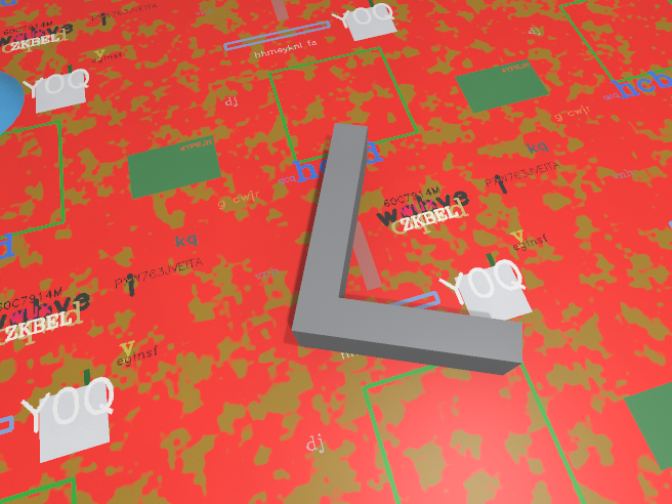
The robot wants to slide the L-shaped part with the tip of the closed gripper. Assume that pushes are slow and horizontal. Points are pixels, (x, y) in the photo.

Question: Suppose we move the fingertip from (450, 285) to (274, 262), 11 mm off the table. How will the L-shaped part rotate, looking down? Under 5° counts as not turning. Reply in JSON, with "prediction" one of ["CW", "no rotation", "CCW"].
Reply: {"prediction": "no rotation"}
